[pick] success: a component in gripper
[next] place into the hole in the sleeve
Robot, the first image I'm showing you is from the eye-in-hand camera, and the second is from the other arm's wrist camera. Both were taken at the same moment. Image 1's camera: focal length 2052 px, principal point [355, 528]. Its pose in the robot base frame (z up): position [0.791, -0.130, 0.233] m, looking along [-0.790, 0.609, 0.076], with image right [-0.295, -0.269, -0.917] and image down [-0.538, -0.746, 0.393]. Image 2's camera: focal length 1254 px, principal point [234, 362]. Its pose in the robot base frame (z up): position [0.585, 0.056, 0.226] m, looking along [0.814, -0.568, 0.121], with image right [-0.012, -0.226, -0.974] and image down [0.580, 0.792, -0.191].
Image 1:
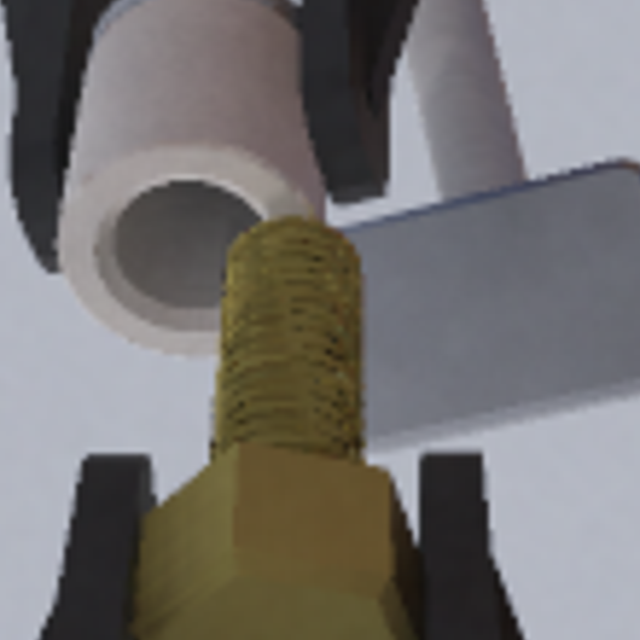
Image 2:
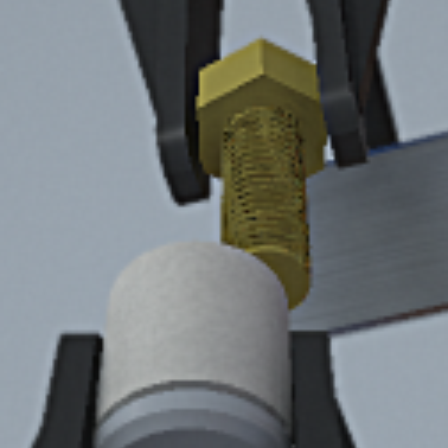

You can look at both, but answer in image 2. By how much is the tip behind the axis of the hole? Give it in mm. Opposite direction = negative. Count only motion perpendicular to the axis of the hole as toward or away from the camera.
-2

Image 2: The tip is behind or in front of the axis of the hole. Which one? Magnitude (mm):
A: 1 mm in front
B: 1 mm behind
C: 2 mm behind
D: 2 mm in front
D
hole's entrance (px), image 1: [190, 256]
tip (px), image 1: [293, 270]
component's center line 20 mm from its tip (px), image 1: [287, 460]
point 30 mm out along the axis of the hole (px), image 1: [161, 551]
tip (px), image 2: [265, 284]
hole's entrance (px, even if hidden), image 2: [198, 310]
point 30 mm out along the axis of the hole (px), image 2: [204, 151]
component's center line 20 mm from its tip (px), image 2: [263, 176]
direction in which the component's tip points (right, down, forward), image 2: [0.00, 0.68, -0.73]
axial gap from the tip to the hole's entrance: 2 mm
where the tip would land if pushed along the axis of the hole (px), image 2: [266, 296]
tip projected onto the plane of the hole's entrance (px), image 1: [294, 253]

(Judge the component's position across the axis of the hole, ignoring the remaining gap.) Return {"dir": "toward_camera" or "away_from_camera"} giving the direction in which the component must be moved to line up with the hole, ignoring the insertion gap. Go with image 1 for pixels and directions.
{"dir": "away_from_camera"}

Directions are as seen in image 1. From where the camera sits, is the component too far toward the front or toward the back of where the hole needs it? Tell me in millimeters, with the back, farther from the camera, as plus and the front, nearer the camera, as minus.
-1 mm

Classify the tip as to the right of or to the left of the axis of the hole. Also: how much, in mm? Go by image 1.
7 mm right

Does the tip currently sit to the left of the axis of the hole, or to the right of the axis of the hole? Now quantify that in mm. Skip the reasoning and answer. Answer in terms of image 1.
7 mm right
